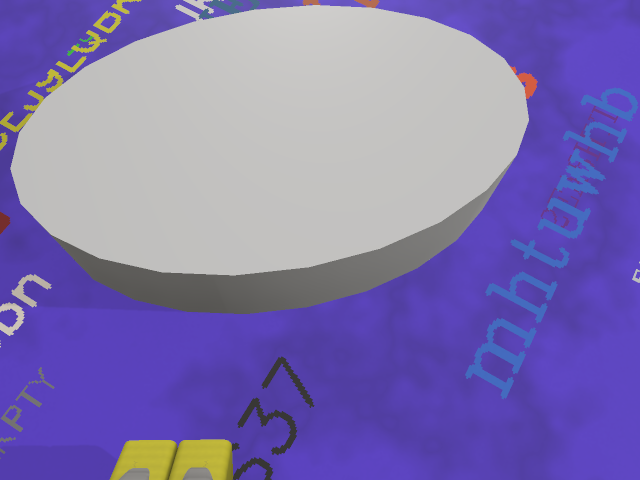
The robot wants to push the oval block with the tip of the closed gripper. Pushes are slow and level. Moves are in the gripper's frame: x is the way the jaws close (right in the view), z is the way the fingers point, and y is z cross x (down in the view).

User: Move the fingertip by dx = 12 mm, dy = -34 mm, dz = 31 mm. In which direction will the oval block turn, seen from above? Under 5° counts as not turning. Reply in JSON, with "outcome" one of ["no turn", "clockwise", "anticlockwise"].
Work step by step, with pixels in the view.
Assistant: The push goes from (179, 460) to (256, 229).
In the view, it goes mostly up.
The center of mass is at (280, 158).
The push's line passes through the center of mass.
Pushing up, through the center of mass, slides it with almost no turn.
Answer: {"outcome": "no turn"}

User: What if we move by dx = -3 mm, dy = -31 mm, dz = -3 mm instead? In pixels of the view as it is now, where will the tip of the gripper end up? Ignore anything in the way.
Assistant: (144, 314)
